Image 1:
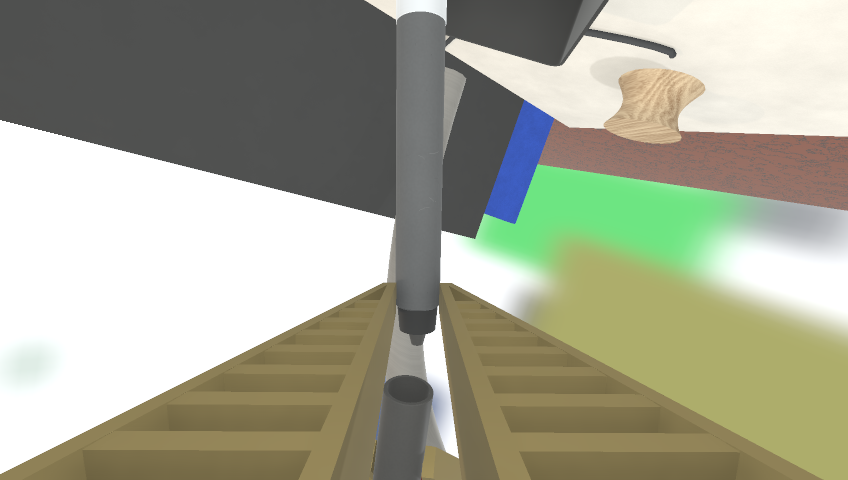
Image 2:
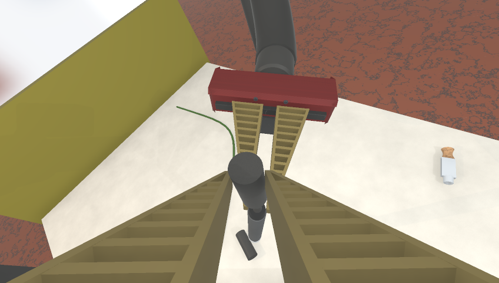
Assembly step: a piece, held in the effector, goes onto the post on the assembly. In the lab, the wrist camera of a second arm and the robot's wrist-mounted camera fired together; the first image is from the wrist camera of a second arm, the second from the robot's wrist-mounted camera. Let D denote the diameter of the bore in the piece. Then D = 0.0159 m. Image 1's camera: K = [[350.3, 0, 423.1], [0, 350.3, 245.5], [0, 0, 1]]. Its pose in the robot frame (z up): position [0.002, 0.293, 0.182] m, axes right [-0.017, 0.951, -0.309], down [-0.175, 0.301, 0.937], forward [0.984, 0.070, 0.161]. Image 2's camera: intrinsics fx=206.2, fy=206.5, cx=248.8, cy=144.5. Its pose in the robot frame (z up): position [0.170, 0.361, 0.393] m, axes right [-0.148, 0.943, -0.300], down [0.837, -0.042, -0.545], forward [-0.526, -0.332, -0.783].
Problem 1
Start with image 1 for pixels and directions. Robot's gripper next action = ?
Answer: Tilt the piece's rear end 6° right and 4° to the near side, pivoting on its leading end. Move the piece 3.0 mm right and 1.4 mm to the far side. Then push it straight on.

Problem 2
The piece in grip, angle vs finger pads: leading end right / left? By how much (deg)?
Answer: 7° right
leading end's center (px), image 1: x=408, y=389
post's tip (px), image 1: x=417, y=343
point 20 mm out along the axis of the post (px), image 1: x=416, y=393
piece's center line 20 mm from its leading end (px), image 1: x=402, y=435
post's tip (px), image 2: x=257, y=206
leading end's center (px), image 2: x=254, y=195
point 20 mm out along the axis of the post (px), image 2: x=258, y=196
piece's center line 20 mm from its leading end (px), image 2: x=251, y=185
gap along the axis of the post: 17.3 mm
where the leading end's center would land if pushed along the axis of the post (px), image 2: x=254, y=203
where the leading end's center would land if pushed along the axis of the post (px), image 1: x=409, y=344
